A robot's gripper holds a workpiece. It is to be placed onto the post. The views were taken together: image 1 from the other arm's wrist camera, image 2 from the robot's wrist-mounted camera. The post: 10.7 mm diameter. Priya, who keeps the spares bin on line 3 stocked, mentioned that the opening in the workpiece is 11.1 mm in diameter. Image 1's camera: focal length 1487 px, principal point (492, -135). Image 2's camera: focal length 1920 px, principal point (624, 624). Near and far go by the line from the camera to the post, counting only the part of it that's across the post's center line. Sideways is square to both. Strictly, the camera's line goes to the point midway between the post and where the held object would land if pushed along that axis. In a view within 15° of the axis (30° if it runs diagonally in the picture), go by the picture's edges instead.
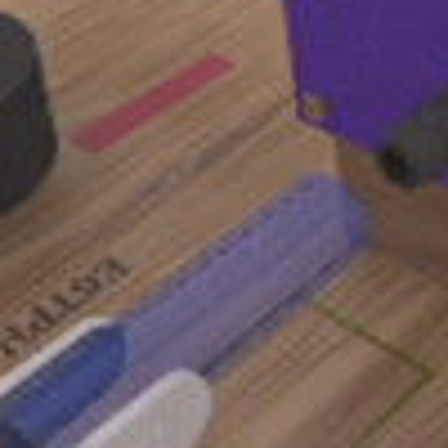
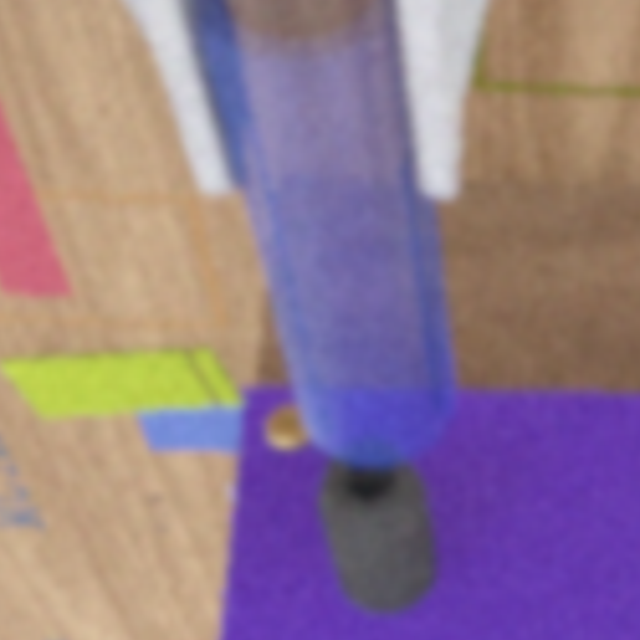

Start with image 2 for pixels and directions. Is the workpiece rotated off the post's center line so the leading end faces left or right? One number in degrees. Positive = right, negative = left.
0

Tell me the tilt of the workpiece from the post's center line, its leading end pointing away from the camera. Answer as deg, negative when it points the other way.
0

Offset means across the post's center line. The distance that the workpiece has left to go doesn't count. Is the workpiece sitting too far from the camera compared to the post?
Yes

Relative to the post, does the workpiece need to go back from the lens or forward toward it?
Forward toward the lens, 1.1 mm.
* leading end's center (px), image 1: (333, 213)
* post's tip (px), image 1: (396, 166)
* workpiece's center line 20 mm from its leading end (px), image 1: (232, 296)
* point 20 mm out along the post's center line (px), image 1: (302, 242)
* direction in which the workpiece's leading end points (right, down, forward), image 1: [0.60, -0.39, 0.70]
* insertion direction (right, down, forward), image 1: [0.60, -0.39, 0.70]
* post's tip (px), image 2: (368, 476)
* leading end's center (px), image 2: (378, 399)
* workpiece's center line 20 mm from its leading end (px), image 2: (355, 273)
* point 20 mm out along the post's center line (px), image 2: (345, 366)
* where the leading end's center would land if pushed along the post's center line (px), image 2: (390, 462)
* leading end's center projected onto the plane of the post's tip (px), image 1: (386, 169)
